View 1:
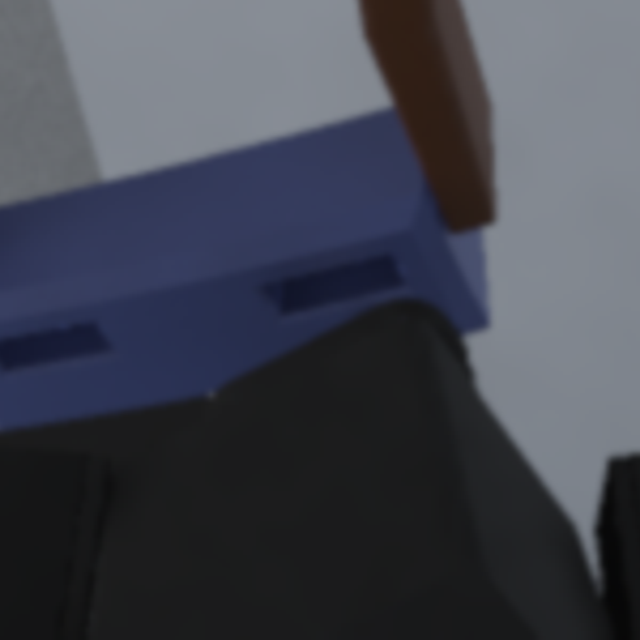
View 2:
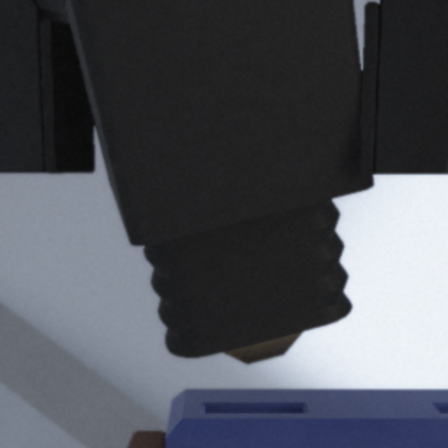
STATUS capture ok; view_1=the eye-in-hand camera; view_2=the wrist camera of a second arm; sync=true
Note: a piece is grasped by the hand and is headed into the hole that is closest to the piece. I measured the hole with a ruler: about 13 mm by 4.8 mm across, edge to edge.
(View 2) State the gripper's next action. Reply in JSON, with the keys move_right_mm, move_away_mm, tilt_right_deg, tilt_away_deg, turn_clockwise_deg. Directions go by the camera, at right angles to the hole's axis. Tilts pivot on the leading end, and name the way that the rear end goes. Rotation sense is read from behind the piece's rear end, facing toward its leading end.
{"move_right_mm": -1.3, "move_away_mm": -3.6, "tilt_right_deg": 10, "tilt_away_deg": 16, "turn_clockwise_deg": 9}
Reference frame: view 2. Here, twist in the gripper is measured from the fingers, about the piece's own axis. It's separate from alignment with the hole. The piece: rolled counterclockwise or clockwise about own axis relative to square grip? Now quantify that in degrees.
Counterclockwise, 30.6 deg
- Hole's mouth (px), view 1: x=334, y=289
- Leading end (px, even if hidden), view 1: x=333, y=361
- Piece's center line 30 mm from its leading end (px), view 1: x=353, y=553
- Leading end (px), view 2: x=264, y=357
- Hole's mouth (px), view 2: x=254, y=407
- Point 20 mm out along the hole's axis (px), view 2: x=256, y=255
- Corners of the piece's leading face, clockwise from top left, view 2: x=245, y=360, x=281, y=350, x=284, y=355, x=247, y=364
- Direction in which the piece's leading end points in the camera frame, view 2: [0.18, 0.84, 0.52]
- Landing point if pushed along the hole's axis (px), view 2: x=264, y=401
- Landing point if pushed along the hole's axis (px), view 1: x=334, y=316
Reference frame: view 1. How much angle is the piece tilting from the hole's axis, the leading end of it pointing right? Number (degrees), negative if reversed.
-3.9
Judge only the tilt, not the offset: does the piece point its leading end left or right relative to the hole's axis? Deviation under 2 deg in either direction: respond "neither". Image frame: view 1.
Left
